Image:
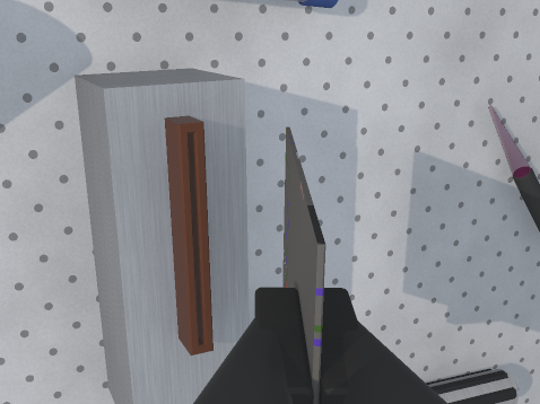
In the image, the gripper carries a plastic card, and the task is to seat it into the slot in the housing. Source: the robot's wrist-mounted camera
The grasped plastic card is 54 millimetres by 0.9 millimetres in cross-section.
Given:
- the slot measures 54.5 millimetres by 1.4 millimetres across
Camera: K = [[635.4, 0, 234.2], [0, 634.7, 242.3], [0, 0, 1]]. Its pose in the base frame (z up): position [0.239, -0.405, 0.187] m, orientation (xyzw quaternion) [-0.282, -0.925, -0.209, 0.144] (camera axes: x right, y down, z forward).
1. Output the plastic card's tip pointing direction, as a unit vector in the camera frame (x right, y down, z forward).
[0.04, -0.32, 0.95]
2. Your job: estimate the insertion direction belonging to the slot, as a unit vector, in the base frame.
[0.00, 0.00, -1.00]
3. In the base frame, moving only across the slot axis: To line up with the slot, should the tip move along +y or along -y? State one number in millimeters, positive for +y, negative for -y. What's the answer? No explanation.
-11
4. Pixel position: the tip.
(285, 234)
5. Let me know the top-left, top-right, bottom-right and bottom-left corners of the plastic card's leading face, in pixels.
(285, 132), (289, 132), (285, 326), (281, 326)
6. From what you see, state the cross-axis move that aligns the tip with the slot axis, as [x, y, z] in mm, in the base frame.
[20.0, -10.7, 0.0]
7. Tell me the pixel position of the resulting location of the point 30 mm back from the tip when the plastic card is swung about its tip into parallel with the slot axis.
(350, 276)
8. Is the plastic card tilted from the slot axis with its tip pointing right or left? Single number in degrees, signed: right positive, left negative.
25
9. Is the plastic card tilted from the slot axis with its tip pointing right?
yes
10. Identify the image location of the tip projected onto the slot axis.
(200, 249)
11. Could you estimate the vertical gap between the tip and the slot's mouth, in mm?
2 mm
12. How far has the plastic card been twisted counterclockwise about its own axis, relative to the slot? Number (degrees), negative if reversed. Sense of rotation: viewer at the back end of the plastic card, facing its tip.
-1
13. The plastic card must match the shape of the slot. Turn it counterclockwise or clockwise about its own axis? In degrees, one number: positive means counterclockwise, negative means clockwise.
1
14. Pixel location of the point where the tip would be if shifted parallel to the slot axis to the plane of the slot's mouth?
(281, 232)
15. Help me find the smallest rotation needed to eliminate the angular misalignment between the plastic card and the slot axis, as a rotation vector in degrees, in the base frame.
[-13, -21, 0]
